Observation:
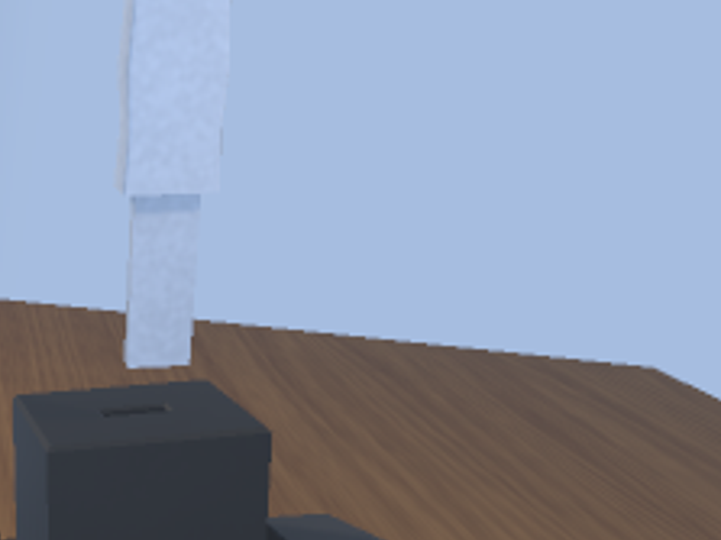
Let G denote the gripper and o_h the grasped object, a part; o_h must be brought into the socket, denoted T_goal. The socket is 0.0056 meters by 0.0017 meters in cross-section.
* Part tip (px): [156, 364]
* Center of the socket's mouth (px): [135, 409]
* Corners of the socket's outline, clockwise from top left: [100, 409], [163, 404], [169, 410], [106, 415]
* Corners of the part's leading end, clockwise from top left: [124, 363], [186, 360], [189, 365], [127, 368]
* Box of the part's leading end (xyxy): [124, 360, 189, 368]
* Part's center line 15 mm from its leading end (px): [167, 169]
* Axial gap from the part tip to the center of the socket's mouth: 5.9 mm
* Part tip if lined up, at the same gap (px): [135, 342]

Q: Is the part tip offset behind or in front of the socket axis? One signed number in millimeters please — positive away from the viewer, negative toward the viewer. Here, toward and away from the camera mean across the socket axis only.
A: -6.6

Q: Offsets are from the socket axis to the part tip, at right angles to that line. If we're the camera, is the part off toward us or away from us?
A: toward us

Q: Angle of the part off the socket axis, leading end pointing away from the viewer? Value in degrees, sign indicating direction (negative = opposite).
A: 6

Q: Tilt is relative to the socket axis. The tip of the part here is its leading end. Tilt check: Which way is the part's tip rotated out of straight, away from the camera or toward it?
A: The tip is rotated 6° away from the camera.

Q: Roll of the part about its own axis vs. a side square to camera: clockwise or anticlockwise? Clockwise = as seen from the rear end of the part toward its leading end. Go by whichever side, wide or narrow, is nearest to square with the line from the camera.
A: Anticlockwise
